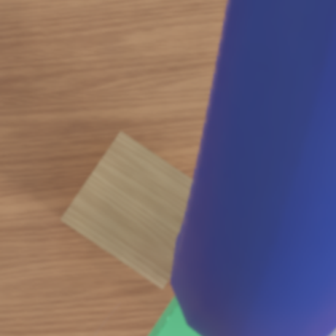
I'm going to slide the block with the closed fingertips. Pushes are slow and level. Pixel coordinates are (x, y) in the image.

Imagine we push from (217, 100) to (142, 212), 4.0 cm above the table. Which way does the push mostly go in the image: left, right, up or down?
down

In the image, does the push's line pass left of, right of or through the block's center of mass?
Through it

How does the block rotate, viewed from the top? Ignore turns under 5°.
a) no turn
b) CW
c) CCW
a
